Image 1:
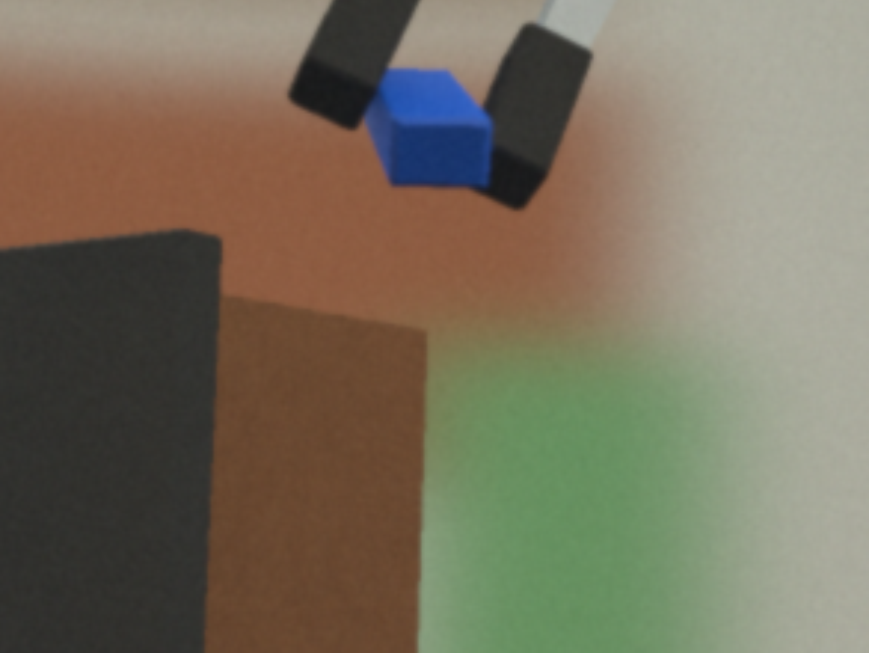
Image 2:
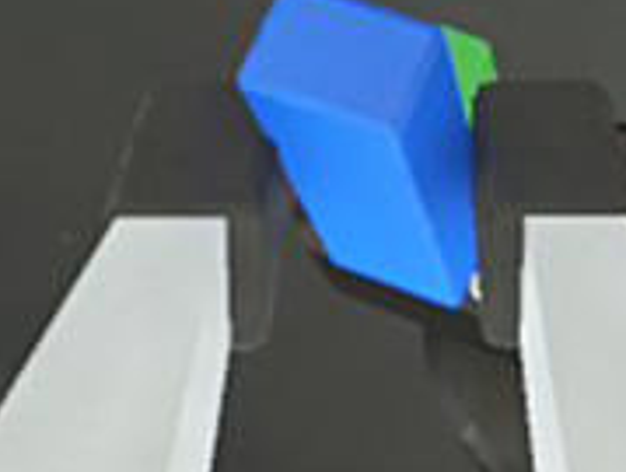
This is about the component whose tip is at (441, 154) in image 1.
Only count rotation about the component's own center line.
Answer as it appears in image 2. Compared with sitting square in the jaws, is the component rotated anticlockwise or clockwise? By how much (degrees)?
Clockwise, 23°
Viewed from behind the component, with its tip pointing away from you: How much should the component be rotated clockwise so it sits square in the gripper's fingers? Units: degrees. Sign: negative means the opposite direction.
-23
